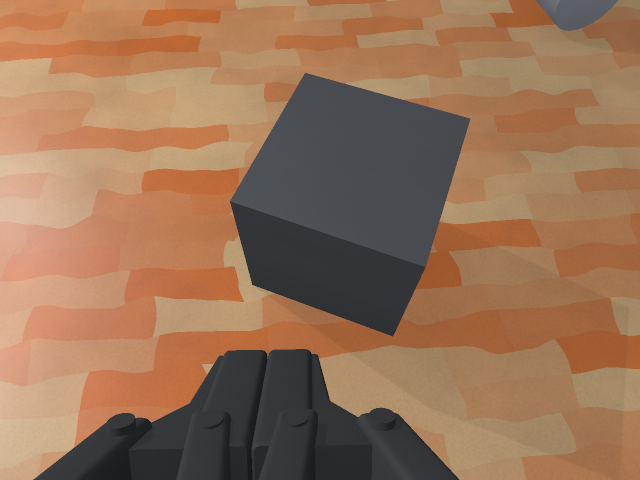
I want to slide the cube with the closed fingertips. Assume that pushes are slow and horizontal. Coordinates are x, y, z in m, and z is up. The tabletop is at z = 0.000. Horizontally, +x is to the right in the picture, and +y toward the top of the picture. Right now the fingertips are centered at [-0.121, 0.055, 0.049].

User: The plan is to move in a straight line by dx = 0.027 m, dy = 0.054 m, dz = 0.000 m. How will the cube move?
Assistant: It slides, and turns counterclockwise by about 25° (seen from above).

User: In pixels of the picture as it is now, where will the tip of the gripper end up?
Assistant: [371, 196]

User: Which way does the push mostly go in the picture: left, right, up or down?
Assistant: up

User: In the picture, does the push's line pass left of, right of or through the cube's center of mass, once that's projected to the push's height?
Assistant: Right of it

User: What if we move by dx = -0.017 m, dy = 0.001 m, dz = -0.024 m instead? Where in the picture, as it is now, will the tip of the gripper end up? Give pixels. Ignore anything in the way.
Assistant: [215, 395]

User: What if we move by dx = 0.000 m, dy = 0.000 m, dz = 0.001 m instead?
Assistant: [268, 379]

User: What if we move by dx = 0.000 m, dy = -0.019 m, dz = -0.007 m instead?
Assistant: [266, 472]

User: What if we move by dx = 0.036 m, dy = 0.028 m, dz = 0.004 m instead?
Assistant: [410, 269]

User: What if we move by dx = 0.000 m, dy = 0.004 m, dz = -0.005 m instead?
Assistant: [271, 370]

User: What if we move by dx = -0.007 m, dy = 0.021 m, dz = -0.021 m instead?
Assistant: [253, 325]

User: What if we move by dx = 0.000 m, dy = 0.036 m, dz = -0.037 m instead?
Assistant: [283, 301]
